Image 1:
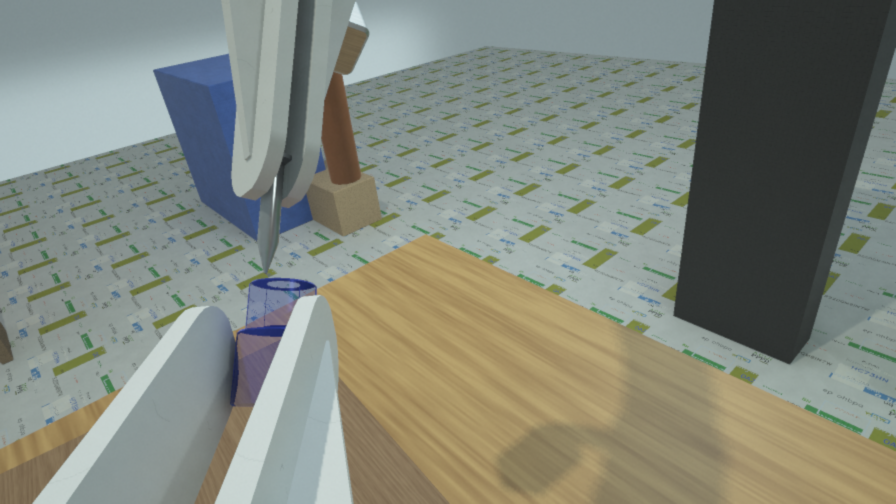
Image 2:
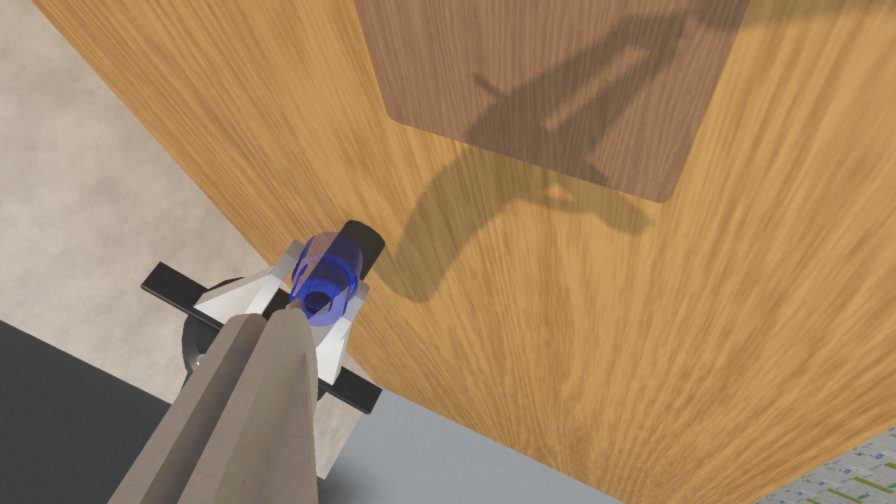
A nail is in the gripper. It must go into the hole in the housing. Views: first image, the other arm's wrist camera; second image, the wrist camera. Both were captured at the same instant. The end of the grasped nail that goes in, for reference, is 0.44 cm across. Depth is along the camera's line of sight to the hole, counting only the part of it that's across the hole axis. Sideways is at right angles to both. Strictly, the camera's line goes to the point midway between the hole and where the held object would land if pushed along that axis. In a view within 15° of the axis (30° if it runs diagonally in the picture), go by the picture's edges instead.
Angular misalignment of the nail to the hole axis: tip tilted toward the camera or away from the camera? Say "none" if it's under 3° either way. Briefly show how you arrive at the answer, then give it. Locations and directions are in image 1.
Tip at (265, 273)
10 mm back along its center line: (269, 228)
If it were straight, that would be at (269, 228)
The difference has a component of 0.0 px away from the camera
At about 1.43 px/mm, that's 0.0 / 1.43 = 0.0 mm
Its rear end leans asin(0.0 / 10) = 0° that way
Final answer: none
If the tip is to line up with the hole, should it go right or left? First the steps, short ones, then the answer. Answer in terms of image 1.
Tip at (265, 273), hole at (283, 284)
Gap along the axis ≈ 2.8 mm
Pushed straight in, it lands at (264, 286)
Its miss has a component of 19.2 px left
Scale that way ≈ 5.06 px/mm
Offset = 19.2 / 5.06 = 3.8 mm
Final answer: right
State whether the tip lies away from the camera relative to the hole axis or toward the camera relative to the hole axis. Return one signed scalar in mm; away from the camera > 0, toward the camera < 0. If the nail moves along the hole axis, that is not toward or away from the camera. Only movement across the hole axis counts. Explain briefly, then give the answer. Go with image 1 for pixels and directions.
Image 1: tip at (265, 273), hole at (283, 284)
Image 2: tip at (301, 295), hole at (317, 303)
Let g be the gap along the axis, d the offset away from image 1's camera, and s the offset to the right in image 1
s ≈ -3.8 mm
In image 1 it looks 2.2 mm out along the axis: 0.98 g - 0.21 d = 2.2
In image 2 it looks -0.6 mm out along the axis: 0.54 g - 0.84 d - 0.06 s = -0.6
Solving: g = 2.8 mm, d = 2.8 mm
Final answer: 2.8
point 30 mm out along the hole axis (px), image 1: (293, 152)
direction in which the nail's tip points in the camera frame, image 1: [0.02, 0.96, -0.28]
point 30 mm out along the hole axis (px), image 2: (290, 387)
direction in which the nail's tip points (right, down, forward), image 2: [-0.06, -0.43, 0.90]
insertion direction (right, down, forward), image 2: [-0.06, -0.43, 0.90]
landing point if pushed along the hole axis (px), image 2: (303, 289)
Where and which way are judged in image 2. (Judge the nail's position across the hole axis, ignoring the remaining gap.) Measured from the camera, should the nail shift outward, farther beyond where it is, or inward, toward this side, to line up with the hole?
Outward
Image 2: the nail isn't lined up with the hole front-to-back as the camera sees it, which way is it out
forward, toward the camera
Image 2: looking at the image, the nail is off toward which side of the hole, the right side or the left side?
the left side
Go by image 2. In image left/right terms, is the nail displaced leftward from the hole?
Yes
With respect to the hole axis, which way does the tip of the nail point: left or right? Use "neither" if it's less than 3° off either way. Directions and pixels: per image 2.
neither
